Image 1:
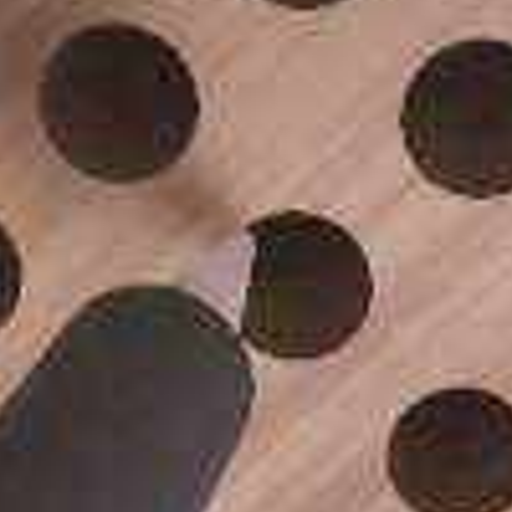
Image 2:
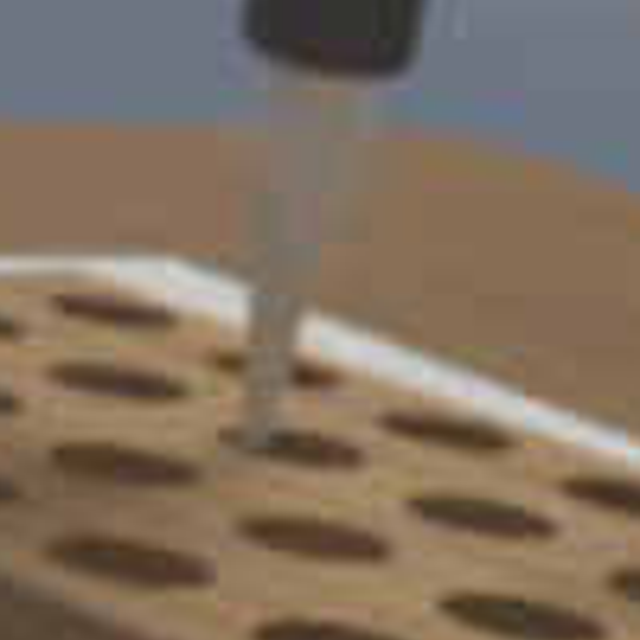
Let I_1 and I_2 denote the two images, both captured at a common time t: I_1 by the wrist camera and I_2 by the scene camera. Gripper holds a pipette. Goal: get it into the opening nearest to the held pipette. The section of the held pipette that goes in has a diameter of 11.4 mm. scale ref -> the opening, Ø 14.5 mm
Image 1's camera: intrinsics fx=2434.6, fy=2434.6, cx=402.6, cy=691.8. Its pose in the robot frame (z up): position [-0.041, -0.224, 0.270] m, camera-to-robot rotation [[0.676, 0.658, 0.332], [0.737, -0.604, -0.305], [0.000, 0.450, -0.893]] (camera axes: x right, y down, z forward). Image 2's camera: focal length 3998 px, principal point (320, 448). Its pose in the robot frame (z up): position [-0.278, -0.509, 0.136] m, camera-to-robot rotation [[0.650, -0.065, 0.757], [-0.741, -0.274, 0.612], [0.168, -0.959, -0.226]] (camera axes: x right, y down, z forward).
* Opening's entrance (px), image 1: (295, 287)
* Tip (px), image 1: (242, 242)
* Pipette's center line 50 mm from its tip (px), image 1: (120, 435)
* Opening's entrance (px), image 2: (292, 447)
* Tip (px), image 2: (252, 444)
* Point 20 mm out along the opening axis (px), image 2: (329, 239)
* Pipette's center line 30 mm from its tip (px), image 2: (310, 135)
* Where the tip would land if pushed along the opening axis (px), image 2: (250, 453)
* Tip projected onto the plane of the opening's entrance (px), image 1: (242, 240)

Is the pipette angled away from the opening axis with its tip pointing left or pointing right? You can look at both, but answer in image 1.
Right

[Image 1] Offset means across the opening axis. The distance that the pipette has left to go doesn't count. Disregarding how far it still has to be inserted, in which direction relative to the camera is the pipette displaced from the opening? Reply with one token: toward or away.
toward

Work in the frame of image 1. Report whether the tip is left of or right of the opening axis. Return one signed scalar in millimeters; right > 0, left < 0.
-5.5

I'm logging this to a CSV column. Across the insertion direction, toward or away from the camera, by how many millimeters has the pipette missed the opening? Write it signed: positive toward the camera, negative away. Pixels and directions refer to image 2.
5.3

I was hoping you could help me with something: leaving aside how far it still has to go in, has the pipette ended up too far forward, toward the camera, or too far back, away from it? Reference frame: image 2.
forward
